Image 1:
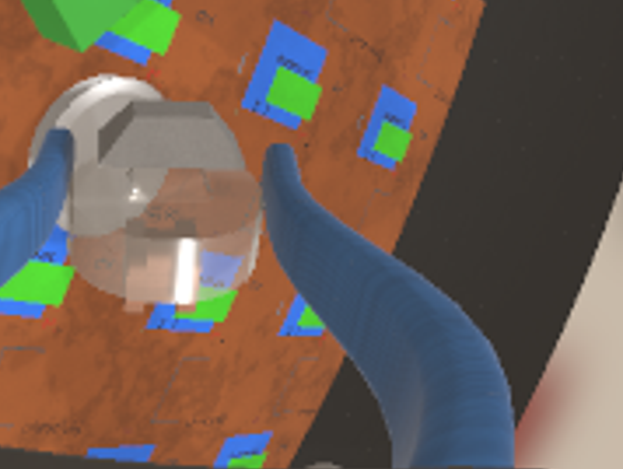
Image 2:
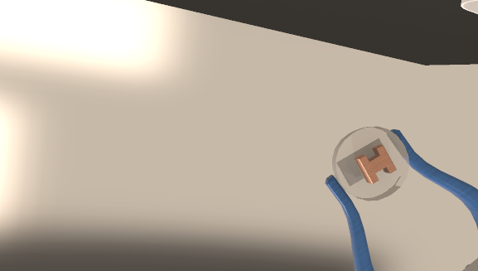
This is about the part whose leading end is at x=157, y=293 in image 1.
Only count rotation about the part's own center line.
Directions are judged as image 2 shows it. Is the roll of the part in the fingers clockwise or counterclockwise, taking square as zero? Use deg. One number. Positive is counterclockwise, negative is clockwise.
-7
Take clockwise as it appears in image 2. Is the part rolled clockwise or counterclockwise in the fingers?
Clockwise
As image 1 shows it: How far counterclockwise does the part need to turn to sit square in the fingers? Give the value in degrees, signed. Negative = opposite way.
-7
